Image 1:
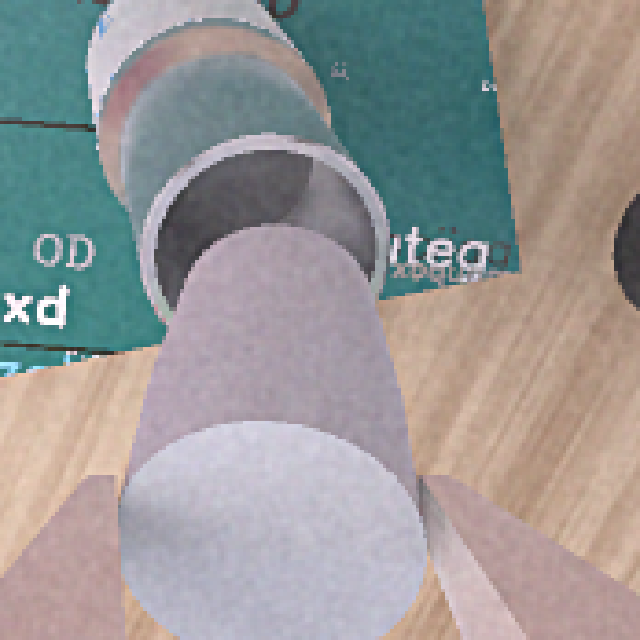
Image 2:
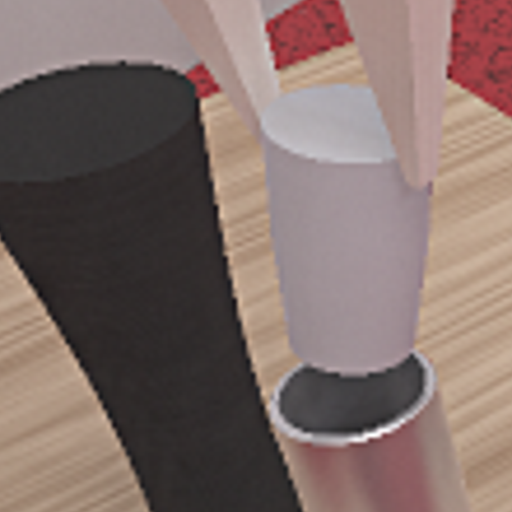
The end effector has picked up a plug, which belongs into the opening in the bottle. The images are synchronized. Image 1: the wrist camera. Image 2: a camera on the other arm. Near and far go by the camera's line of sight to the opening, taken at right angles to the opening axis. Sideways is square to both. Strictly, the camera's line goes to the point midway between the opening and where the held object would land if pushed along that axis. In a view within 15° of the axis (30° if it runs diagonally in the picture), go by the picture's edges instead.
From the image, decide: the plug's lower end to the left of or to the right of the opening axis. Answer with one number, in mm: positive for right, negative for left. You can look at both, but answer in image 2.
2.1

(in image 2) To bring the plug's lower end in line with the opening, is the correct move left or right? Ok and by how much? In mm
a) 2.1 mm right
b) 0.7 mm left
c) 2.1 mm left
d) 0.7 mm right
c

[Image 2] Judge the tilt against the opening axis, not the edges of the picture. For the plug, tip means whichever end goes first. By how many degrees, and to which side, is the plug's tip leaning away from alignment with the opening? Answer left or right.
13 degrees, left

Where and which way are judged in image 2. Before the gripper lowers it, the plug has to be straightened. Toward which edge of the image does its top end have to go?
Left

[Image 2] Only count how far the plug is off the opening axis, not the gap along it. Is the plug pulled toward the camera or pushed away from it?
pushed

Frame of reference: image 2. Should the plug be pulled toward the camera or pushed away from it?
pulled
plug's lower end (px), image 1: (276, 308)
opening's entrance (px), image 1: (265, 254)
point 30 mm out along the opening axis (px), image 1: (318, 378)
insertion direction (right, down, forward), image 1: [0.03, -0.30, 0.95]
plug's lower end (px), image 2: (352, 339)
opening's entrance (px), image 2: (352, 388)
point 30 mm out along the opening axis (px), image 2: (301, 222)
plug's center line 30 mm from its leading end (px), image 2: (350, 162)
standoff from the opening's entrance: 7.4 mm
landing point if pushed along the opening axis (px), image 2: (364, 378)
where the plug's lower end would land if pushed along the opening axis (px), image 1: (265, 281)

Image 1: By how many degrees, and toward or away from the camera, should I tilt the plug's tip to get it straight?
4 degrees, away from the camera.

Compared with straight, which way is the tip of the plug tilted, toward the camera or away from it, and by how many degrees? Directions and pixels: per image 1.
Toward the camera, 4°
